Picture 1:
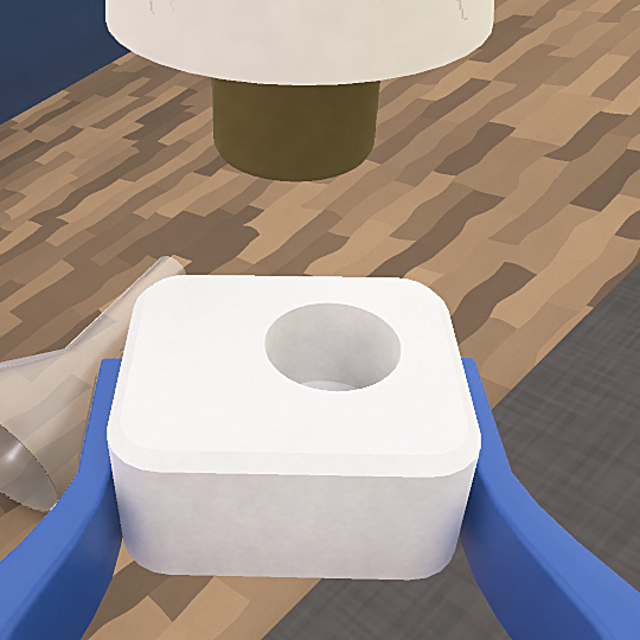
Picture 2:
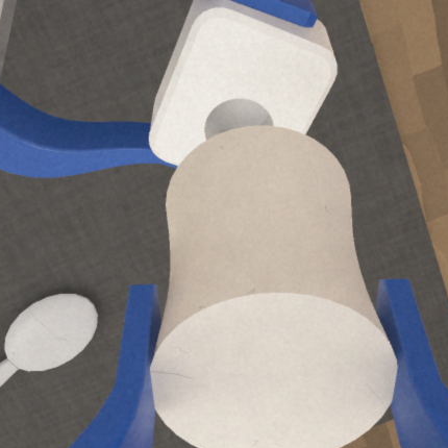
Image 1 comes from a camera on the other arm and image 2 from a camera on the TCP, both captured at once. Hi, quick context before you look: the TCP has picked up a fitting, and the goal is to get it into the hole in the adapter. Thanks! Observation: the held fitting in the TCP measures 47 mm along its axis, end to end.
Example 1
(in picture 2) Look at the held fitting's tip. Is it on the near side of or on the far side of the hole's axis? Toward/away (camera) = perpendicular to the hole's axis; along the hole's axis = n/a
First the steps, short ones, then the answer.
Picture 2: leading end at [254, 170], hole at [239, 130]
Picture 1: leading end at [293, 144], hole at [332, 344]
Let g be the gap along the axis, d the offset away from picture 2's camera, and s the offset to the right in picture 2
s ≈ 2.4 mm
In picture 2 it looks 6.7 mm out along the axis: 0.48 g + 0.88 d - 0.02 s = 6.7
In picture 1 it looks 16.2 mm out along the axis: 0.77 g + 0.34 d + 0.54 s = 16.2
Solving: g = 21.0 mm, d = -3.8 mm
So: near side

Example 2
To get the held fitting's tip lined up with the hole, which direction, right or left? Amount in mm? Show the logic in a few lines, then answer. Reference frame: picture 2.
Leading end at [254, 170], hole at [239, 130]
Gap along the axis ≈ 21.2 mm
Pushed straight in, it lands at [250, 111]
Its miss has a component of 12.6 px right
Scale that way ≈ 5.25 px/mm
Offset = 12.6 / 5.25 = 2.4 mm
So: left, 2.4 mm

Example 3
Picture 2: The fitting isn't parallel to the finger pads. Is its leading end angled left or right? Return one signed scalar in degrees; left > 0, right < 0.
0
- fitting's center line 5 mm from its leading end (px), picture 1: [295, 86]
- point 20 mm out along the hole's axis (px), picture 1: [346, 160]
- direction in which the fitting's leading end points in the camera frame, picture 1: [0.00, 0.78, 0.62]
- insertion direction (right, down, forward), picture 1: [0.00, 0.78, 0.62]
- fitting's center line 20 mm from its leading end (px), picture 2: [260, 242]
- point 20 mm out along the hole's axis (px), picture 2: [241, 186]
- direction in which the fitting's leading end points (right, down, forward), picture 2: [0.01, -0.60, 0.80]
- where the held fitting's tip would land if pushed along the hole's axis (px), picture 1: [286, 340]

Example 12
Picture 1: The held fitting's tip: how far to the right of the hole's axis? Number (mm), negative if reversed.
-4.5

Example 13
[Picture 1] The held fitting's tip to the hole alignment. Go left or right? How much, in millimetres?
right, 4.5 mm
